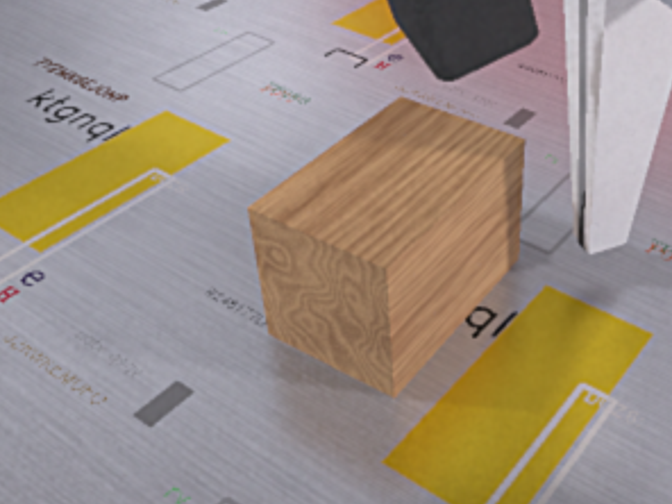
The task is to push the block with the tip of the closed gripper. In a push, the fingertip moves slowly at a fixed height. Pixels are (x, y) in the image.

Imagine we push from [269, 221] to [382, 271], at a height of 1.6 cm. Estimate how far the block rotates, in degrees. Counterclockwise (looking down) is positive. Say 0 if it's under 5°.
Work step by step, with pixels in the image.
In the image, it goes mostly right.
The center of mass is at [397, 235]. Projected to the push's height, it's at [398, 260].
The push's line passes below the center of mass.
Pushing right, below the center of mass, turns it counterclockwise.
Answer: 13
